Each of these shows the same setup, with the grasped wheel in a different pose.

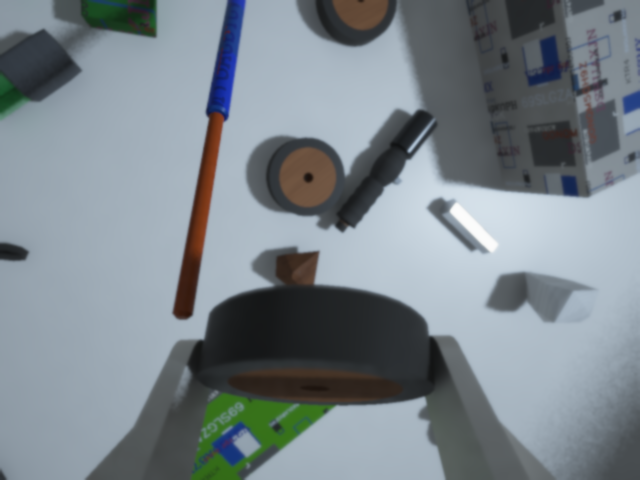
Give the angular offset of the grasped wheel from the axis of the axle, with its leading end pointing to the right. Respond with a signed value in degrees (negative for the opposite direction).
+3

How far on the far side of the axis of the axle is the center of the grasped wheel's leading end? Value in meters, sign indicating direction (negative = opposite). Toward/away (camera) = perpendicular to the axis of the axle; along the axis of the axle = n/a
-0.0063

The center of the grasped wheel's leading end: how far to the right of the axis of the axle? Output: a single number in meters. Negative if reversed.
+0.0231

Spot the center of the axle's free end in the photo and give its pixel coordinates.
(182, 318)

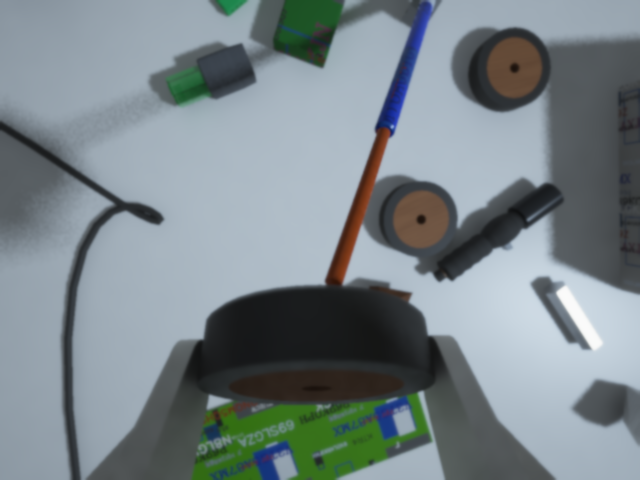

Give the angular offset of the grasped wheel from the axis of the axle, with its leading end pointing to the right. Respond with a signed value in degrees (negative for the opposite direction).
-19

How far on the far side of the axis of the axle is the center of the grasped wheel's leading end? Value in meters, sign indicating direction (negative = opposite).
-0.0025

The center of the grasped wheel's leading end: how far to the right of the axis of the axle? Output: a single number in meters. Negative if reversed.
-0.0005

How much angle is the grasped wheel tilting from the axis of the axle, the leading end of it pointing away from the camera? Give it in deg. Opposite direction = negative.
-6

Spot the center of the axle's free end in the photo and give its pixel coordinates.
(332, 286)

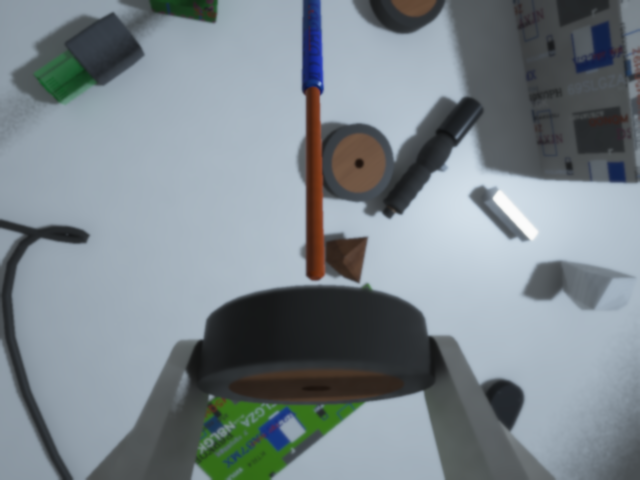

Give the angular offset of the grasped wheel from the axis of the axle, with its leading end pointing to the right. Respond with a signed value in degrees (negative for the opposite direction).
0

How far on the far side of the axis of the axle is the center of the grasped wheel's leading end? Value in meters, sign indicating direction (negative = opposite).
0.0000

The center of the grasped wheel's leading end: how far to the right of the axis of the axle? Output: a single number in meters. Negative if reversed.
0.0000

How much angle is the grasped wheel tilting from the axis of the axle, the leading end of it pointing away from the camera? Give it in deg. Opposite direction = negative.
0

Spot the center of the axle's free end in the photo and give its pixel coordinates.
(315, 278)

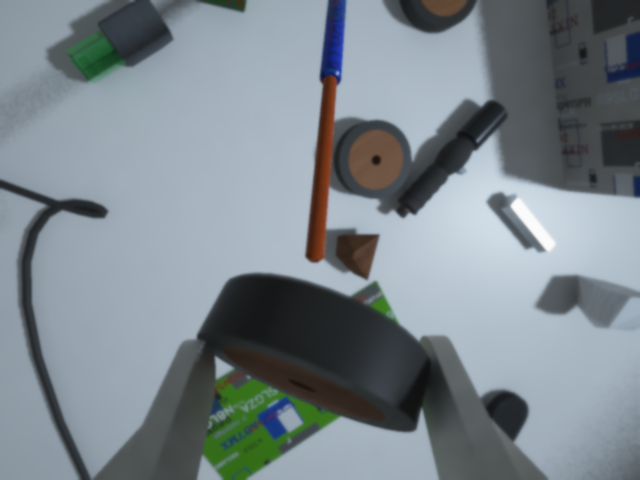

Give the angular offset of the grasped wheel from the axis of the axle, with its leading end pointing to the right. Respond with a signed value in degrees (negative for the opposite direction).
+17

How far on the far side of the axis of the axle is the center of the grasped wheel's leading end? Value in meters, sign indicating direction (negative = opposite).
+0.0007

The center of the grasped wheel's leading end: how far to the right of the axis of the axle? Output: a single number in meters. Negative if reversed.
+0.0026

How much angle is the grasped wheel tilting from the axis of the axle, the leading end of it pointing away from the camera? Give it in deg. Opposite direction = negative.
-1

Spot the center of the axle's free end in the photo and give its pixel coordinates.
(314, 260)

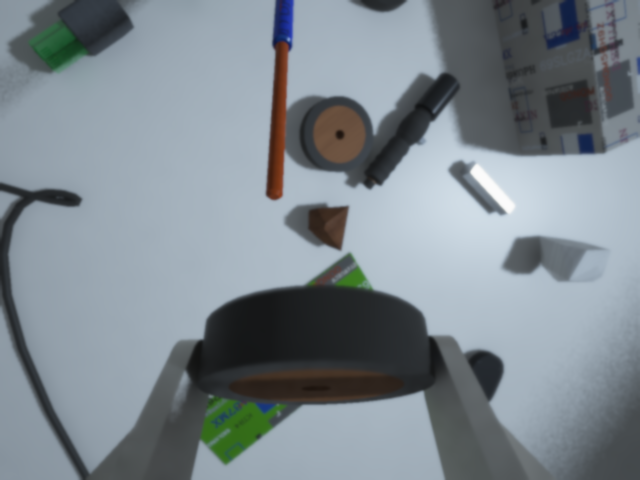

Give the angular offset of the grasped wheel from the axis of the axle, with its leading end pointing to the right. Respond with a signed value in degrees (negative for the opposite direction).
0

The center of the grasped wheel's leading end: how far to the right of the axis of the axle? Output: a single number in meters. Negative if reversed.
+0.0082

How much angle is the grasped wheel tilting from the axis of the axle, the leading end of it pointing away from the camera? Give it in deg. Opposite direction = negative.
0

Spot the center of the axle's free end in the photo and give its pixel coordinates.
(274, 197)

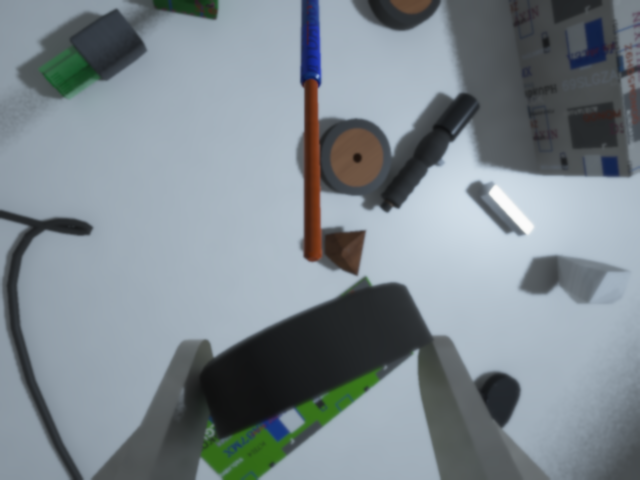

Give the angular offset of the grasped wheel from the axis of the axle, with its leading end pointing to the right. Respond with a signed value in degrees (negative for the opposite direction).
-23

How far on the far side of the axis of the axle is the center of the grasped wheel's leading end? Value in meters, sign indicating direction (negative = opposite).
-0.0017

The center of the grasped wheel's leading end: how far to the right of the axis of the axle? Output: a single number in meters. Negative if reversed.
-0.0012

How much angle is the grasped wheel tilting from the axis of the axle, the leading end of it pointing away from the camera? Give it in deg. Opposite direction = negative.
-10

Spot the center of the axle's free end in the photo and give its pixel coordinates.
(312, 259)

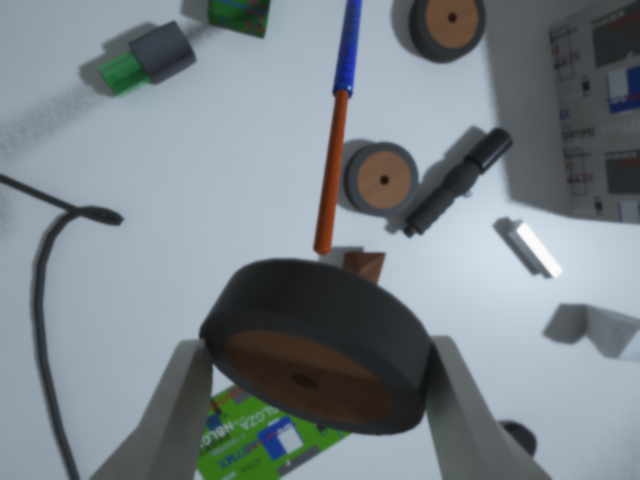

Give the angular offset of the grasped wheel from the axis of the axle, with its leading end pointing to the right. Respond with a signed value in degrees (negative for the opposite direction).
+12

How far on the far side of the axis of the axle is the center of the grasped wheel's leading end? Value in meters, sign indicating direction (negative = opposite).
+0.0008

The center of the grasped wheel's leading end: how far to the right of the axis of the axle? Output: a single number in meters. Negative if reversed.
+0.0022

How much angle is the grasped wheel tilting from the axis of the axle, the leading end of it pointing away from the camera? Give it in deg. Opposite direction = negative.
+7

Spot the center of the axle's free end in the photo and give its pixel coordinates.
(321, 252)
